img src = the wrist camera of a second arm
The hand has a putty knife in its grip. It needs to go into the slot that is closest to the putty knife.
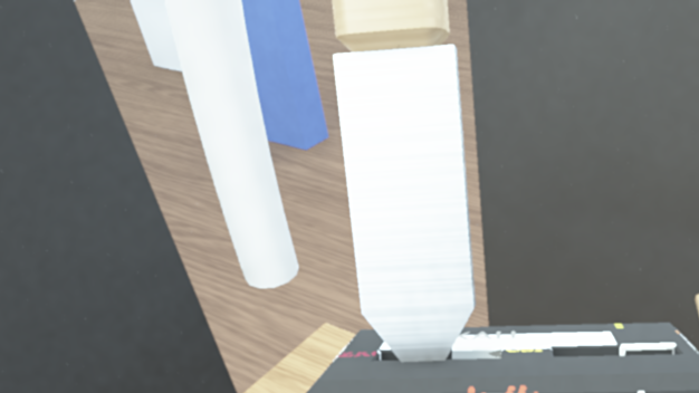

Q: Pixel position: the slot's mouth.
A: [439, 353]
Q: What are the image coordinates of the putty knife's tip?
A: [423, 360]
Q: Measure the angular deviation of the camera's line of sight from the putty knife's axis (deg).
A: 73.7°
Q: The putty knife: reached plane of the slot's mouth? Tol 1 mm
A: yes
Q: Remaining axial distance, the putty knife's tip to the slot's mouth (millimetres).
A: 0.3 mm
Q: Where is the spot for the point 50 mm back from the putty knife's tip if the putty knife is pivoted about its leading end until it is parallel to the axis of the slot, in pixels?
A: [405, 10]
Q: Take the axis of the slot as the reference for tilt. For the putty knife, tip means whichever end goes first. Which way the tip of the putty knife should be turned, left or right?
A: It should be turned to the left.
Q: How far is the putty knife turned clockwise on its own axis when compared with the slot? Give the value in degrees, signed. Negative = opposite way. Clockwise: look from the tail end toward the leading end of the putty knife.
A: 4.5
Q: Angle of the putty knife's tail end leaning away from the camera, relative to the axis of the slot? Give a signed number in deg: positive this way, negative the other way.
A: 1.3
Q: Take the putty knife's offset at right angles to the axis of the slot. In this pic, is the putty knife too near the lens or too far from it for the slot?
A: Too near
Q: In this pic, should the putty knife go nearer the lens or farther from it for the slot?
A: Farther
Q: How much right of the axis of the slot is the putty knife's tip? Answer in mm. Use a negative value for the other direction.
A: -2.4
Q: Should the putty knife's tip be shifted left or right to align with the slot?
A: right
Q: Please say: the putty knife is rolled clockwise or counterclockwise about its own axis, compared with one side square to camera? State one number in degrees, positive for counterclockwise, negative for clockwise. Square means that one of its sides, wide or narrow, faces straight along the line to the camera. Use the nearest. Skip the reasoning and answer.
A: -13.5
